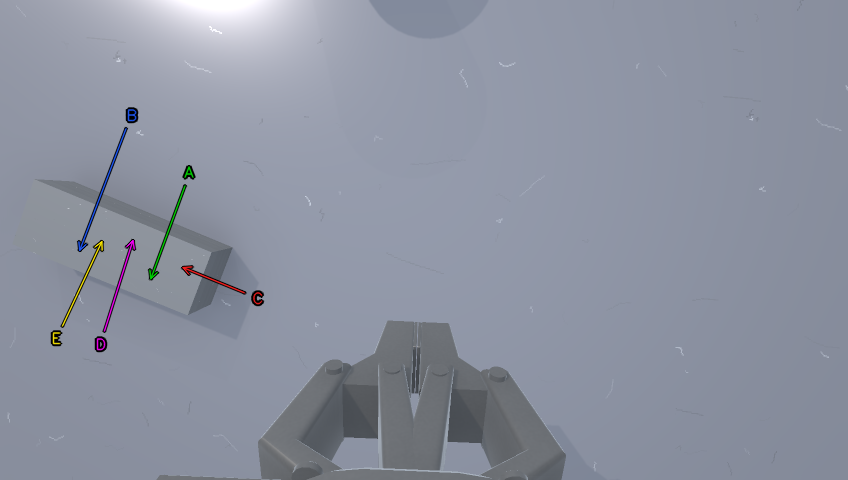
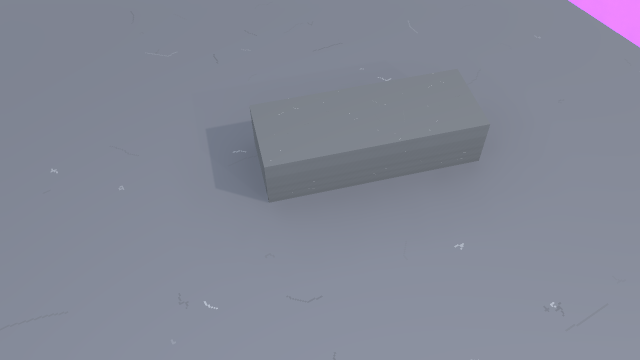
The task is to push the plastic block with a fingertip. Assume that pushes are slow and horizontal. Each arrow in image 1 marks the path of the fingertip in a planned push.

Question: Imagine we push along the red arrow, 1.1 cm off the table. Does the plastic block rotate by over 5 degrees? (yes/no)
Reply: no
